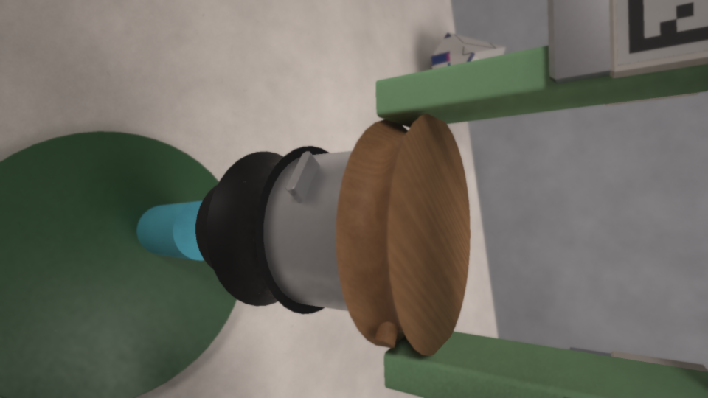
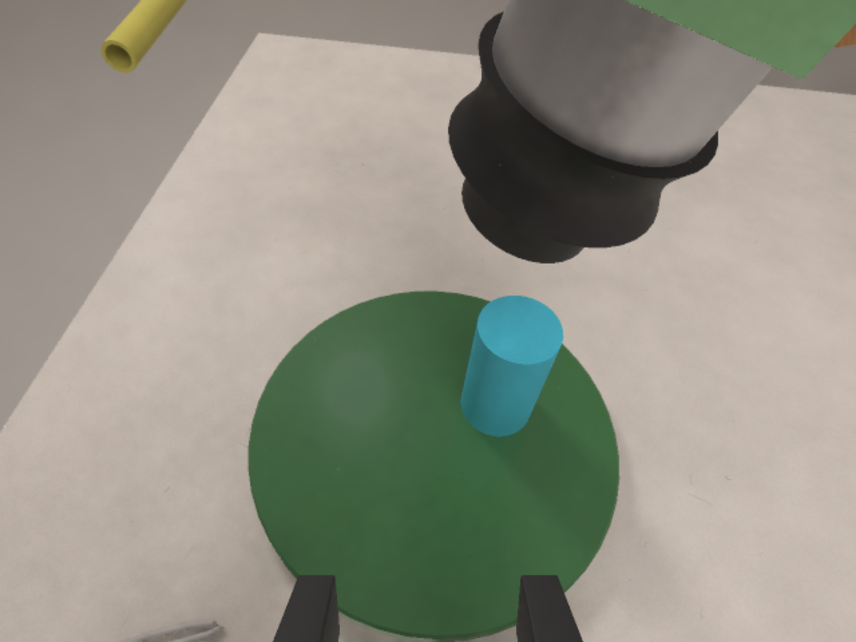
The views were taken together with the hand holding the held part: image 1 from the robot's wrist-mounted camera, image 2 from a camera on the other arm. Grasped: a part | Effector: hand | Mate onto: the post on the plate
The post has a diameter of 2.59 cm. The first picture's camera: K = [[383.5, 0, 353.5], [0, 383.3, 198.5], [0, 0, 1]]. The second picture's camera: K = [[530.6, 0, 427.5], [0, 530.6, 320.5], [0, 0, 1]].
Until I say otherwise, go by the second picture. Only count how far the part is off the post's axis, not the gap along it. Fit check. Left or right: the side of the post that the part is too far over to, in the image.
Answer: Left

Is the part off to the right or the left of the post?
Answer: It's off to the left.

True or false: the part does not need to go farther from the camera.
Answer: True

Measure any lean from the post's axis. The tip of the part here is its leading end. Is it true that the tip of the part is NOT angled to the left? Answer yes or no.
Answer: no

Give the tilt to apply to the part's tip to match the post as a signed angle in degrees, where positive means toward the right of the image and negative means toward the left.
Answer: +13°

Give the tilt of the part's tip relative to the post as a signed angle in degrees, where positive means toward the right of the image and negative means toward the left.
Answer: -13°
